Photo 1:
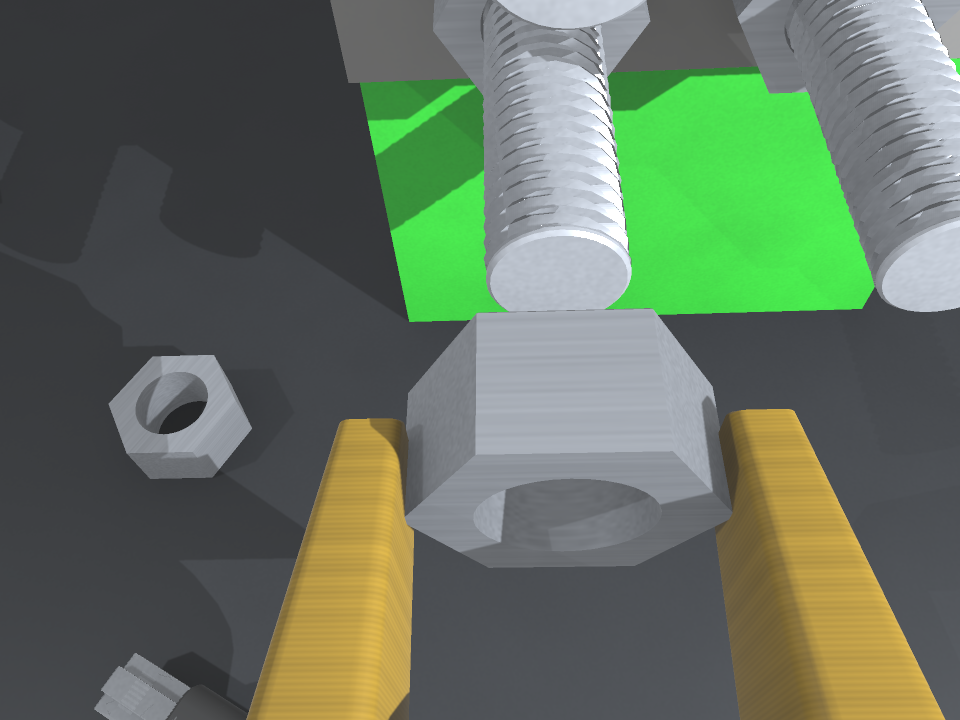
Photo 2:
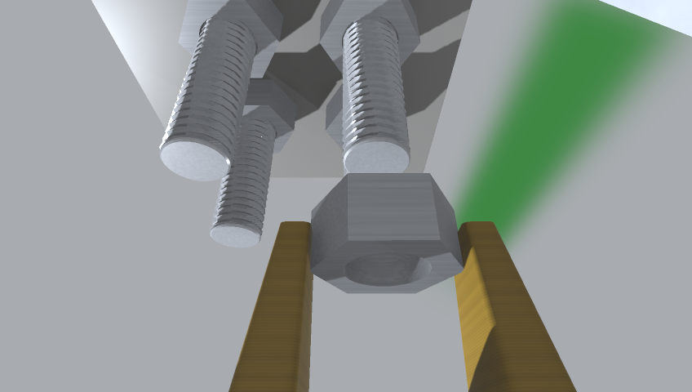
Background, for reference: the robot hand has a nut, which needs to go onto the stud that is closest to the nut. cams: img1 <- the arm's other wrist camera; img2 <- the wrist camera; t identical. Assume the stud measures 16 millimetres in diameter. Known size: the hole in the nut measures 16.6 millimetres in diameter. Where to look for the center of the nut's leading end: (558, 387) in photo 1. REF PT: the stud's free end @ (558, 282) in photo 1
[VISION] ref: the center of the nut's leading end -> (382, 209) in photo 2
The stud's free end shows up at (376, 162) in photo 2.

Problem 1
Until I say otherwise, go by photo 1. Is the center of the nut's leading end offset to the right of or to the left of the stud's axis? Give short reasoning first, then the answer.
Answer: Leading end at (558, 387), stud at (558, 282)
Gap along the axis ≈ 12.7 mm
Pushed straight on, it lands at (552, 285)
Its miss has a component of 6.2 px left
Scale that way ≈ 9.47 px/mm
Offset = 6.2 / 9.47 = 0.7 mm
=> left
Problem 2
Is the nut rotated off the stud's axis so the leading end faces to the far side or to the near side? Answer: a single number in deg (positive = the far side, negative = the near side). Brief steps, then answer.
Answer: Leading end at (558, 387)
10 mm back along its center line: (564, 481)
If it were straight, that would be at (564, 481)
The difference has a component of 0.0 px to the near side
At about 4.63 px/mm, that's 0.0 / 4.63 = 0.0 mm
Its back end leans asin(0.0 / 10) = 0° that way
=> 0
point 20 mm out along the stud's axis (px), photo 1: (570, 452)
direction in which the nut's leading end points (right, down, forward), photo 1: [0.00, -0.84, 0.55]
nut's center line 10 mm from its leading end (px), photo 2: (385, 253)
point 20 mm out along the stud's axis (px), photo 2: (381, 242)
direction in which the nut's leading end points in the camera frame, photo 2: [0.00, -0.84, 0.55]
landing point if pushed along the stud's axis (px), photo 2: (379, 161)
